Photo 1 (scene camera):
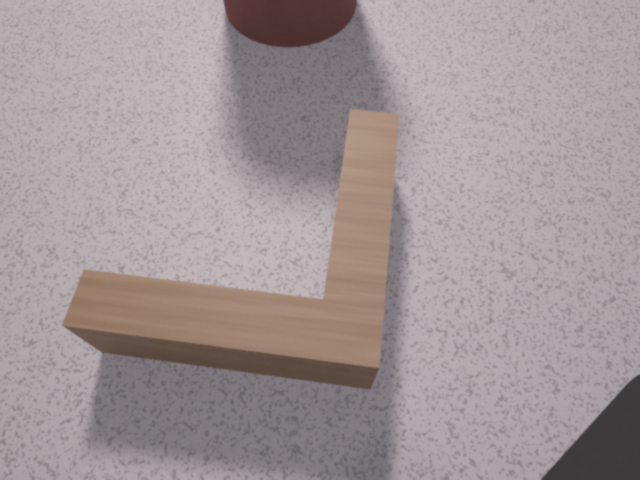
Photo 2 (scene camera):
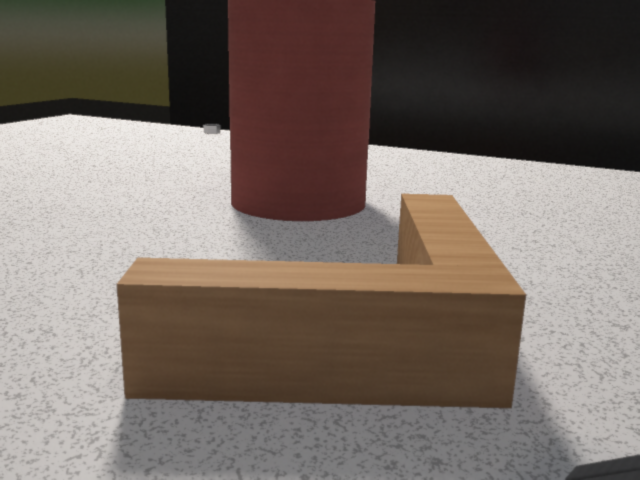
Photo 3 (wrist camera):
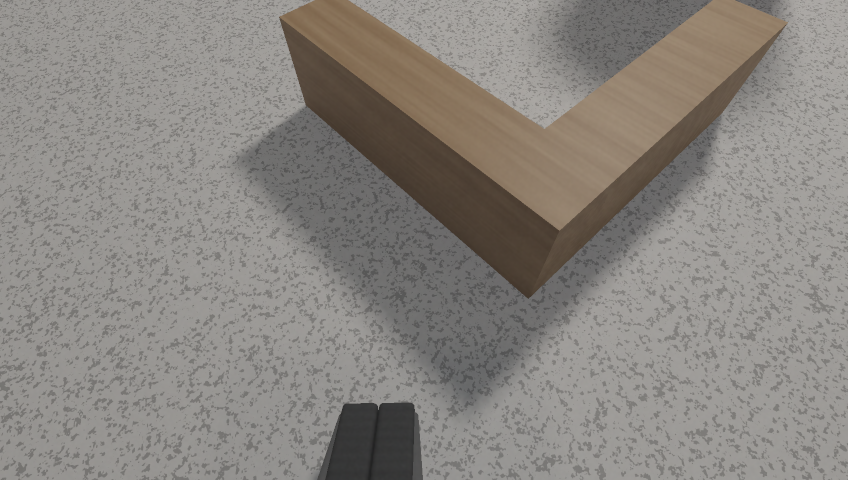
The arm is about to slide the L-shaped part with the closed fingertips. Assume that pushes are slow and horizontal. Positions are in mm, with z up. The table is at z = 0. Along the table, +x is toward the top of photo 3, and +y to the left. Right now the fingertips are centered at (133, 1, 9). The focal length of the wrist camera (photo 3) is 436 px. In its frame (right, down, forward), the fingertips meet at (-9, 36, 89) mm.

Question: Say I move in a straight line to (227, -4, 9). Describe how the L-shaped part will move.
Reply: It slides, and turns clockwise by about 25° (seen from above).

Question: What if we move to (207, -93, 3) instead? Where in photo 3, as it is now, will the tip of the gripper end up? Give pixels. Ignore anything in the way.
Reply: (704, 157)
